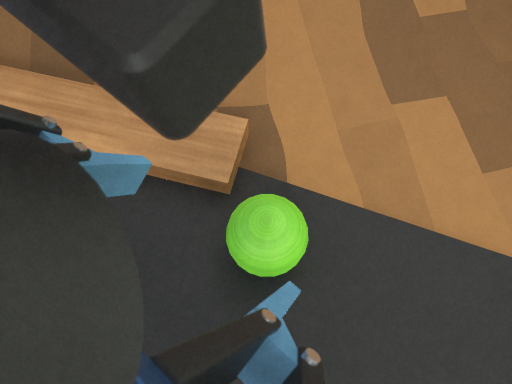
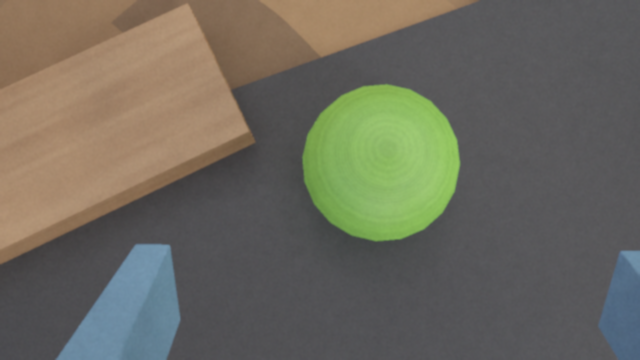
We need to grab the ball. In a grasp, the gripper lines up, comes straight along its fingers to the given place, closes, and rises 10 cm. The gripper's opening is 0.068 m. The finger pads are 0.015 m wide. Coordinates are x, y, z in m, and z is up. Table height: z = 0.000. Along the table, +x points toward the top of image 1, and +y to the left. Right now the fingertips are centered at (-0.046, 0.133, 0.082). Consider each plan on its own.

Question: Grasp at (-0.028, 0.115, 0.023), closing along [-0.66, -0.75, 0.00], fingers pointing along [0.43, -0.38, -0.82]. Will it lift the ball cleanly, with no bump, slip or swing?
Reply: Yes

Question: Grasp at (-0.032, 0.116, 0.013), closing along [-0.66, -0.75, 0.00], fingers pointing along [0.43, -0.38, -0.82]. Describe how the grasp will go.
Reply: It's held firmly, and lifts cleanly.

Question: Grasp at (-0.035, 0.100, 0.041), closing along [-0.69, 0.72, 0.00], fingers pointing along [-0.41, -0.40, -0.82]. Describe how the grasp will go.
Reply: It slips out of the fingers as they lift.

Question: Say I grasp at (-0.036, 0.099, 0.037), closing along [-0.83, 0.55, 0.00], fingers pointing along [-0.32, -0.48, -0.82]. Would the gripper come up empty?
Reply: Yes.

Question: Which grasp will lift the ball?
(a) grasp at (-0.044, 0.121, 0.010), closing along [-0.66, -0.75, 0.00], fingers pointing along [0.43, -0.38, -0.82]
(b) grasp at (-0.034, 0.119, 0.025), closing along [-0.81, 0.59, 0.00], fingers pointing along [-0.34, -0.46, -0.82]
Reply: (b)

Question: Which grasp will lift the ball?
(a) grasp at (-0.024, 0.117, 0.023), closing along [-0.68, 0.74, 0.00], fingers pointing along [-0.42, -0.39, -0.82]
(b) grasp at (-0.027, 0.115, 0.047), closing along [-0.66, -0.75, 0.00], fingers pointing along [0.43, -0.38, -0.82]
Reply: (a)

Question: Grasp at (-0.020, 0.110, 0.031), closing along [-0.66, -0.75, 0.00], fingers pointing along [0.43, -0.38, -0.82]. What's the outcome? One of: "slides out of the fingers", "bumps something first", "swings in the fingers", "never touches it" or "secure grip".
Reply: secure grip

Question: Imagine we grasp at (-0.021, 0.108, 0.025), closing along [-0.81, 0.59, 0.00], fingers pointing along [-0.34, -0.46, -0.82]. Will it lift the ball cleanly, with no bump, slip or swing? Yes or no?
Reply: Yes
